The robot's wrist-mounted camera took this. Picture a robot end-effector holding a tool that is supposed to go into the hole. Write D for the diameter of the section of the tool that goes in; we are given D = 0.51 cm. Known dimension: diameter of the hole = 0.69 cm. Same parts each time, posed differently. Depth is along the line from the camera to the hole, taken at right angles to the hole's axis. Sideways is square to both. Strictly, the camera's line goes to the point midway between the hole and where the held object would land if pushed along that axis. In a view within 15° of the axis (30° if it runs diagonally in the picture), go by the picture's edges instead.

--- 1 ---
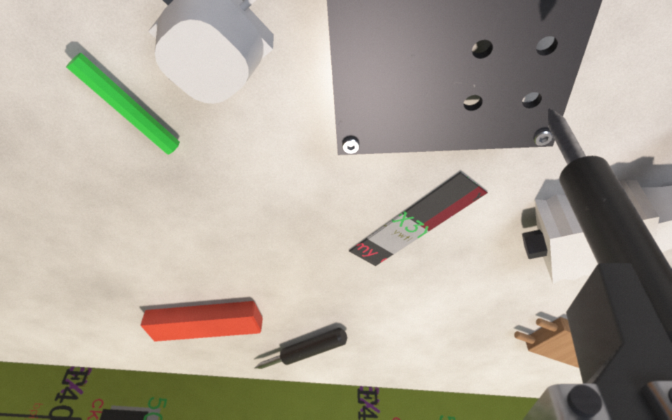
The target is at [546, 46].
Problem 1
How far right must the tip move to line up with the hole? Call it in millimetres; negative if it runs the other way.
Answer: 8.0
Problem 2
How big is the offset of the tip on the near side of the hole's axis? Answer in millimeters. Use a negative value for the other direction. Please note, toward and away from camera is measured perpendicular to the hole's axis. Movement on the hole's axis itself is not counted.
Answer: -3.0
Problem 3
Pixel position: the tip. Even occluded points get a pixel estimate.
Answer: [549, 109]
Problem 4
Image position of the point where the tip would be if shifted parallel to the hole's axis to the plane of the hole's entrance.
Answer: [527, 66]

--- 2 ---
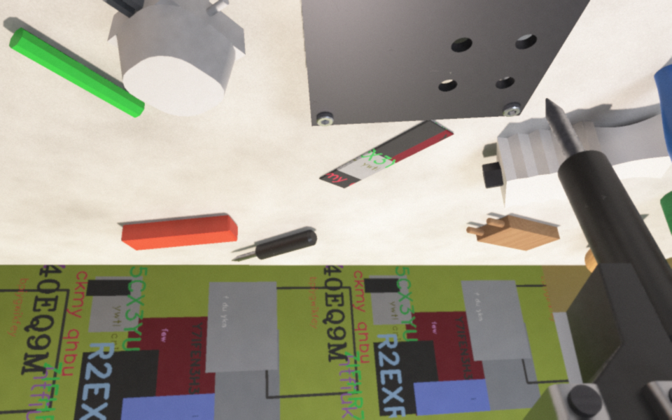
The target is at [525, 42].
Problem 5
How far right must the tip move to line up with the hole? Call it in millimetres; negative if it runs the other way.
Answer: -1.4
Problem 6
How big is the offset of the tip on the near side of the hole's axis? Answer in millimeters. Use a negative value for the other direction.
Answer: 2.4
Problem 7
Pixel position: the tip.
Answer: [546, 98]
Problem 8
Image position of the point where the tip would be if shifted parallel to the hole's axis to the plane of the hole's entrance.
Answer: [529, 35]

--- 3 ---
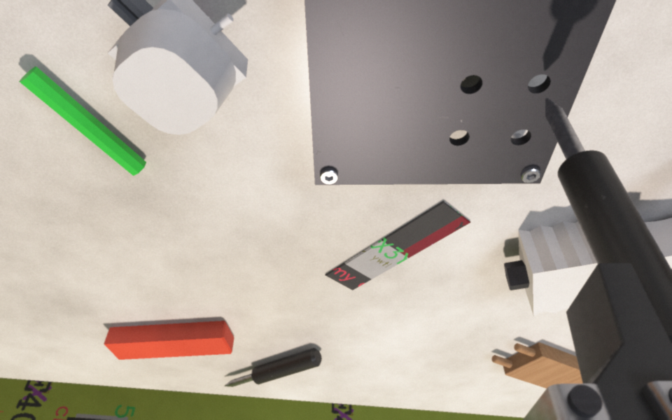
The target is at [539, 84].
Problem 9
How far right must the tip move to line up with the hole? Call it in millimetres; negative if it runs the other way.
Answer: 0.0
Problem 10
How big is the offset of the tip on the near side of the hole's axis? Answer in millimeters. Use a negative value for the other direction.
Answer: 0.0
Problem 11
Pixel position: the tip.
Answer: [546, 98]
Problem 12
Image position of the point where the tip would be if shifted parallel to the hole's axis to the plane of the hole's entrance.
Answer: [539, 84]

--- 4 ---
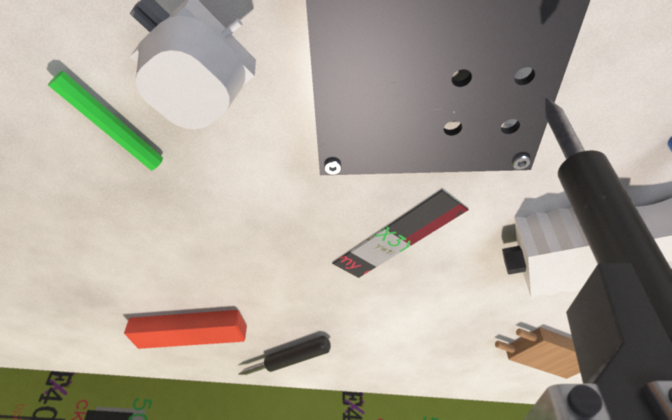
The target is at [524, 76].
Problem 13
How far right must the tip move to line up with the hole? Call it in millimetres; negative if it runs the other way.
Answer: -2.8
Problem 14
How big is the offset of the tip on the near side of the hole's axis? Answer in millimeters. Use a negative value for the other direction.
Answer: 4.3
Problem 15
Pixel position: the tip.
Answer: [546, 98]
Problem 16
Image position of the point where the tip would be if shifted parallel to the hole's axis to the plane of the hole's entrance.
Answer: [528, 62]

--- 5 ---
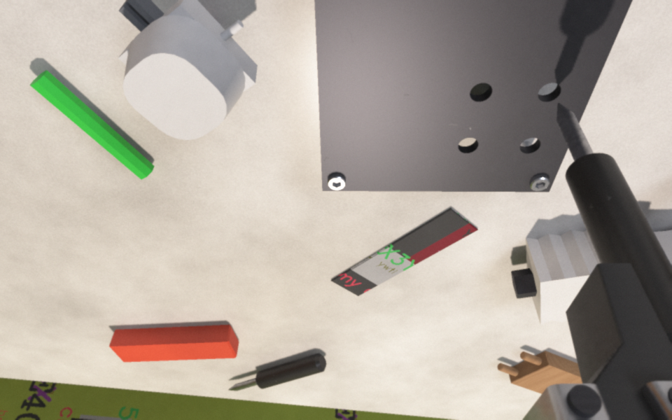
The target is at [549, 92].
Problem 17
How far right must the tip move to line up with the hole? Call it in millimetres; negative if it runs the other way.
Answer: -0.9
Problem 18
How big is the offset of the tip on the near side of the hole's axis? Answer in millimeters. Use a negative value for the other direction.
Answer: -1.3
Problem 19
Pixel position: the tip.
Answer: [558, 103]
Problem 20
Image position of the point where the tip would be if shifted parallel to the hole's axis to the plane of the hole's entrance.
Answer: [553, 94]

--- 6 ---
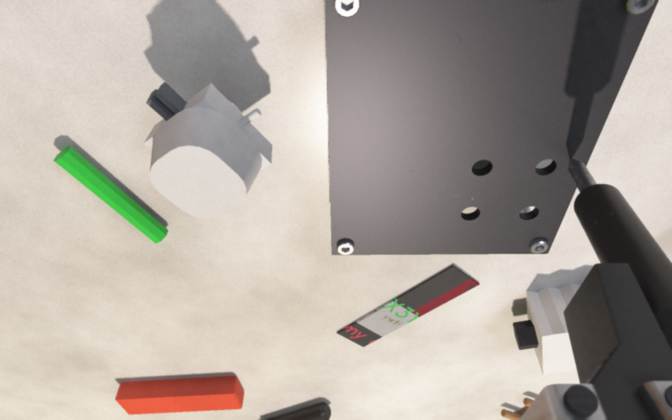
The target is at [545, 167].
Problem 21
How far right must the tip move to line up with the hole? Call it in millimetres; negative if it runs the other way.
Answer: -7.8
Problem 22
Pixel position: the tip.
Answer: [570, 159]
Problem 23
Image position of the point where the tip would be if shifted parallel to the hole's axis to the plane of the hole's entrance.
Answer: [570, 158]
